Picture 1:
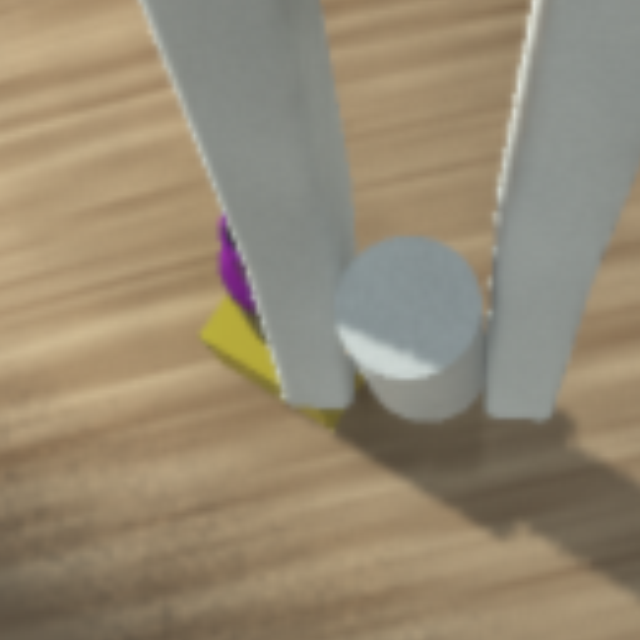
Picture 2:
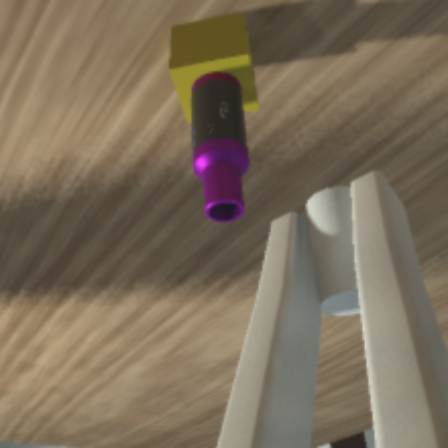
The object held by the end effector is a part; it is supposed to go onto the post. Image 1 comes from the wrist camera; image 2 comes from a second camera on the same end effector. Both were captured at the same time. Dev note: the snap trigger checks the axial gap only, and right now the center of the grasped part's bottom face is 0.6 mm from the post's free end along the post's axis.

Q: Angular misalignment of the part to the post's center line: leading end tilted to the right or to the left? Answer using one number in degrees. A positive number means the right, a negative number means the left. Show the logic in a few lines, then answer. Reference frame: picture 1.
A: Leading end at [427, 361]
30 mm back along its center line: [408, 306]
If it were straight, that would be at [422, 306]
The difference has a component of 13.9 px to the left
At about 8.95 px/mm, that's 13.9 / 8.95 = 1.6 mm
Its rear end leans asin(1.6 / 30) = 3° that way, so its leading end points to the right
=> 3
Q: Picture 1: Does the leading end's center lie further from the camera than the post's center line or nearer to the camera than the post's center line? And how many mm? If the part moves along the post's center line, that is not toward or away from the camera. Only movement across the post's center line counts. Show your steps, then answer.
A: Picture 1: leading end at [427, 361], post at [256, 227]
Picture 2: leading end at [335, 202], post at [225, 211]
Let g be the gap along the axis, d the offset away from picture 1's camera, and s the offset to the right in picture 1
s ≈ 16.4 mm
In picture 1 it looks -26.1 mm out along the axis: 0.34 g + 0.93 d - 0.13 s = -26.1
In picture 2 it looks 0.2 mm out along the axis: 0.82 g - 0.3 d - 0.49 s = 0.2
Solving: g = 0.5 mm, d = -26.0 mm
=> 26.0 mm nearer
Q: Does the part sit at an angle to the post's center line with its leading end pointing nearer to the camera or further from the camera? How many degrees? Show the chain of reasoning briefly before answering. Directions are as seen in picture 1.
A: Leading end at [427, 361]
30 mm back along its center line: [408, 306]
If it were straight, that would be at [422, 306]
The difference has a component of 4.5 px further from the camera
At about 8.65 px/mm, that's 4.5 / 8.65 = 0.5 mm
Its rear end leans asin(0.5 / 30) = 1° that way, so its leading end points nearer to the camera
=> 1° nearer
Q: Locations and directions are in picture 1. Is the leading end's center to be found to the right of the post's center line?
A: Yes
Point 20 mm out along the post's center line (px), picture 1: [233, 178]
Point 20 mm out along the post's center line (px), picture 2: [231, 276]
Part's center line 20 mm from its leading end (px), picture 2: [346, 266]
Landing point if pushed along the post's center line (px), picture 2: [335, 201]
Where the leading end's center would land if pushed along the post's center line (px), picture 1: [427, 362]
